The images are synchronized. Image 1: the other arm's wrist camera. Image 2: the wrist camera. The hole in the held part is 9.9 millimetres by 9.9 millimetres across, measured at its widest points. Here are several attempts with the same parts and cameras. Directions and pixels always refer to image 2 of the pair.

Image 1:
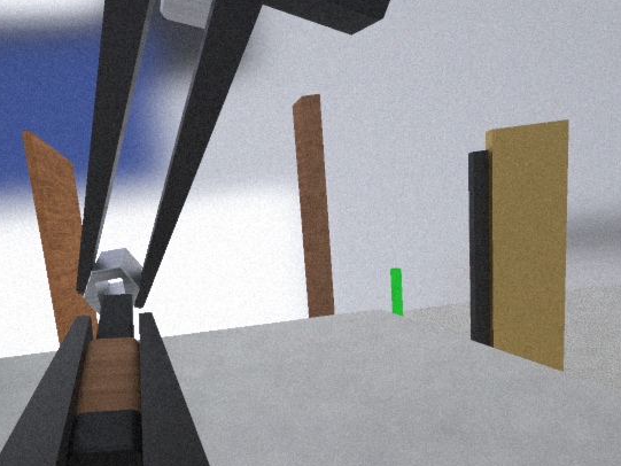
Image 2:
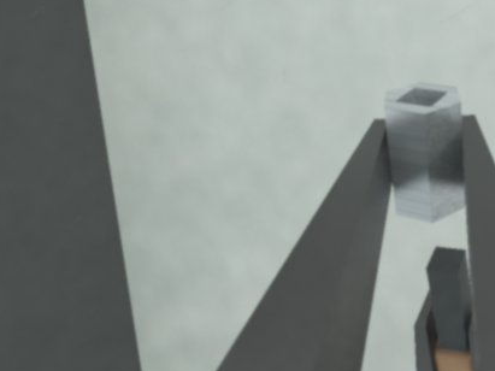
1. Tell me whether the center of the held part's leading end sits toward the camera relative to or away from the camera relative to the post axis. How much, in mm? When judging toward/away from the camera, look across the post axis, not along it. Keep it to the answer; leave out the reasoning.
Away, 3.3 mm

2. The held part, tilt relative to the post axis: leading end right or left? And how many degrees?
Left, 4°
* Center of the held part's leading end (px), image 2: [429, 200]

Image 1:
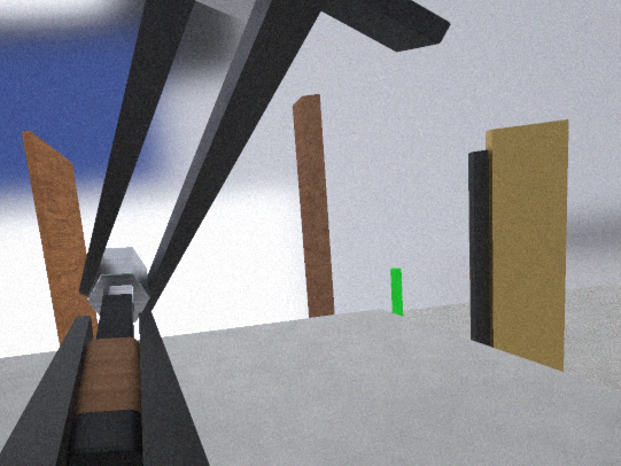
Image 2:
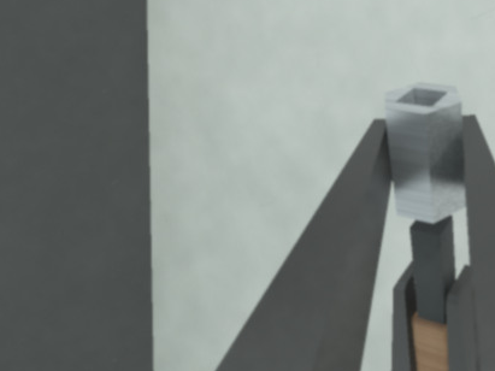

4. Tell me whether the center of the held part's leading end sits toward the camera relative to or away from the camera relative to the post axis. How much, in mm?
0.0 mm

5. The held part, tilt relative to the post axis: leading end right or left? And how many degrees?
0°
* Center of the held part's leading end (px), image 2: [429, 200]
